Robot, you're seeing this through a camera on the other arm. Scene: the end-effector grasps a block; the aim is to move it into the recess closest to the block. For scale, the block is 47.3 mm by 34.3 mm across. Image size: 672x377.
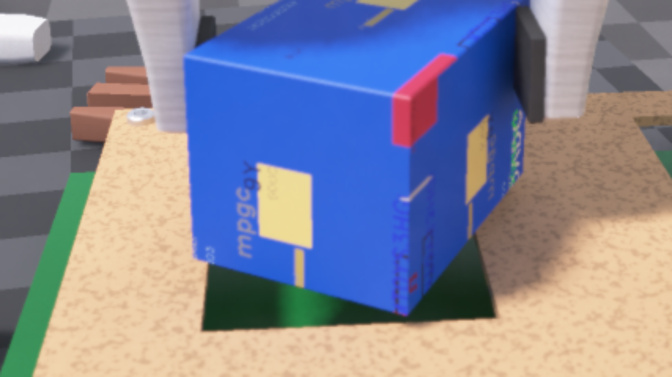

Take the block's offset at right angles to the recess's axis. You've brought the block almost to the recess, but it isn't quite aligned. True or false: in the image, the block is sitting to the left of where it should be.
False
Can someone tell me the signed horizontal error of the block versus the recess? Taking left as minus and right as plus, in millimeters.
+4 mm
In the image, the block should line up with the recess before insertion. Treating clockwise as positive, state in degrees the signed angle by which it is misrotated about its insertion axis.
+29°
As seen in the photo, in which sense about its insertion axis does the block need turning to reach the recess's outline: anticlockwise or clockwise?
anticlockwise
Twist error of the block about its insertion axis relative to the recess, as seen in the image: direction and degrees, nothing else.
clockwise 29°
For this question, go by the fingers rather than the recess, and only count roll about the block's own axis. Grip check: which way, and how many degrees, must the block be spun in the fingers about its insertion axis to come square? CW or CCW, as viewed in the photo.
CCW 29°
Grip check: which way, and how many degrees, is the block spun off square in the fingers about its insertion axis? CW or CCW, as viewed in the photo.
CW 29°
